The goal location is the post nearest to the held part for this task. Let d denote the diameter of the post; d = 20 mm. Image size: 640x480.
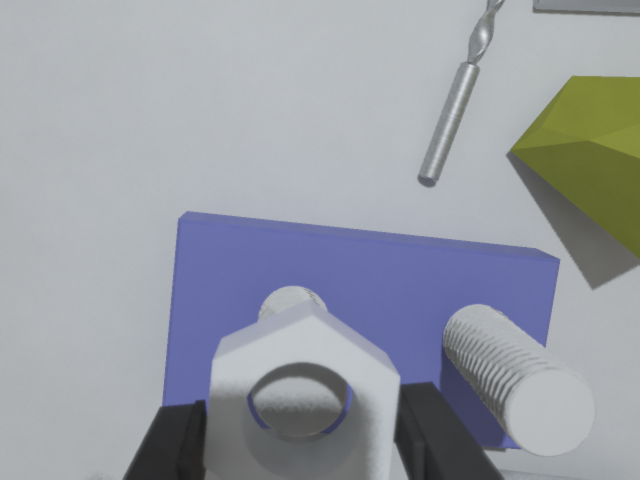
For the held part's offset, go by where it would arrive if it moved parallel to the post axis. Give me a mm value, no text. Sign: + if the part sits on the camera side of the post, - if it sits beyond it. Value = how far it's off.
2
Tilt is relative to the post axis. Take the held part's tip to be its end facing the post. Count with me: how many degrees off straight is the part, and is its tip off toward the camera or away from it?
4 degrees, away from the camera.
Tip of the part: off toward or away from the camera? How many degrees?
Away, 4°
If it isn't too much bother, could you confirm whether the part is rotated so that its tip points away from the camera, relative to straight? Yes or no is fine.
Yes
